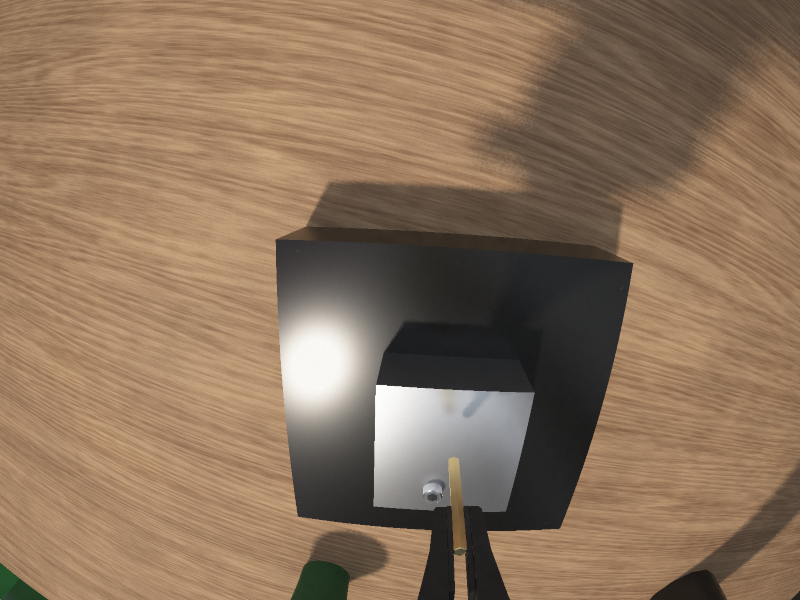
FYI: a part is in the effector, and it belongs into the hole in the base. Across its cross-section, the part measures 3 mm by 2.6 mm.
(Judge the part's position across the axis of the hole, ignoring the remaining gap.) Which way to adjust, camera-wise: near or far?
Far.
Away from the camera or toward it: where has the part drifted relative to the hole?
Toward it
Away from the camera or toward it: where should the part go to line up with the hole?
Away from it
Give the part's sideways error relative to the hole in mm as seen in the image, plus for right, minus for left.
+6 mm
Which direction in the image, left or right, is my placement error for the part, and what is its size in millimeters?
Right, 6 mm
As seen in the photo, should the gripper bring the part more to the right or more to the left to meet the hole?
It should bring it more to the left.
